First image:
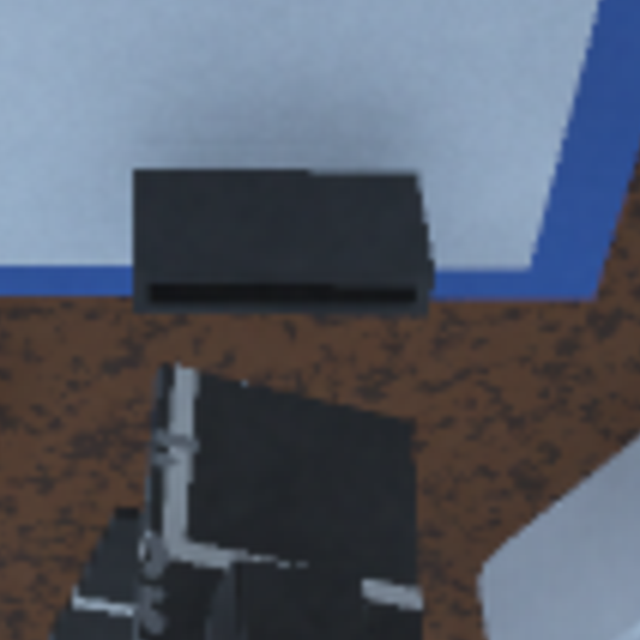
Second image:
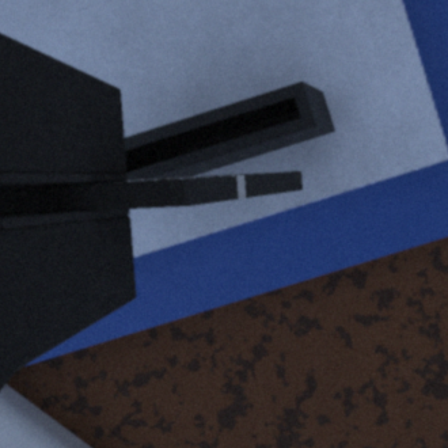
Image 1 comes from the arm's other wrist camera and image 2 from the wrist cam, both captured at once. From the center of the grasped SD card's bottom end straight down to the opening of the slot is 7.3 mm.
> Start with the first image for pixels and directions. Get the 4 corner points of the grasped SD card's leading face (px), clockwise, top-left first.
[161, 360], [413, 419], [404, 432], [155, 375]
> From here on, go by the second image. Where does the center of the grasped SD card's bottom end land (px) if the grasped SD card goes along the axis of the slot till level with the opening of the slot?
[216, 185]
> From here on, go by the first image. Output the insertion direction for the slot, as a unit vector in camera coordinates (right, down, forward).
[-0.07, -0.74, 0.67]
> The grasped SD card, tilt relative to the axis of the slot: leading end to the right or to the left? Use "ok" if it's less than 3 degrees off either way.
Right
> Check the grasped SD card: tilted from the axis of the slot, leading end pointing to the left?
No
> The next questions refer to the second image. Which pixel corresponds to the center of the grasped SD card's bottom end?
[197, 185]
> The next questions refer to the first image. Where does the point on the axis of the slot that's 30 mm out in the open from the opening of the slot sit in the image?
[308, 568]
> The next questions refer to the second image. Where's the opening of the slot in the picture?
[199, 138]
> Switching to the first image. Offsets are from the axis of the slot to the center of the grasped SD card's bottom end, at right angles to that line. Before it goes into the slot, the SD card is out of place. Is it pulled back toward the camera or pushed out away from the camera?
Pushed out
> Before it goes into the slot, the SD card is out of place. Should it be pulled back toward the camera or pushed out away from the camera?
Pulled back
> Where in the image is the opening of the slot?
[283, 294]
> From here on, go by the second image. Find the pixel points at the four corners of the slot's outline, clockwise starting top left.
[99, 158], [294, 96], [301, 118], [106, 179]
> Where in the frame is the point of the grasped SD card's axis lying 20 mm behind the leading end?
[112, 193]
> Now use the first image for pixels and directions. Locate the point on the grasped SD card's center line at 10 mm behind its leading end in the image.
[284, 485]
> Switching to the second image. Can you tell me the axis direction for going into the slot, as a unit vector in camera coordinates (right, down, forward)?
[0.03, -0.07, 1.00]
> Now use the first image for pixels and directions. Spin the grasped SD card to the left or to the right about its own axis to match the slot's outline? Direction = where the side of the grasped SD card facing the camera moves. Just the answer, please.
Left
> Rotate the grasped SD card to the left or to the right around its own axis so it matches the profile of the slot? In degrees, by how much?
Left, 14 degrees
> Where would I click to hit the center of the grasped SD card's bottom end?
[285, 397]
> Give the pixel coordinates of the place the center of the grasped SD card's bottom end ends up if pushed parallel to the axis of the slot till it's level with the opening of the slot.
[280, 337]
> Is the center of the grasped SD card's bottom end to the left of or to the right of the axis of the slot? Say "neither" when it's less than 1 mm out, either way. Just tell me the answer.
neither
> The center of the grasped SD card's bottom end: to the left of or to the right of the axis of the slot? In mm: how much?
Left, 1 mm
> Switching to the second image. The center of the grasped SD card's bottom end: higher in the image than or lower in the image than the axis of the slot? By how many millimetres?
Lower, 5 mm
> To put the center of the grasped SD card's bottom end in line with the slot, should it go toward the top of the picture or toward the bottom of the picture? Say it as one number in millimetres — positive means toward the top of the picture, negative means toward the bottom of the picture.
5
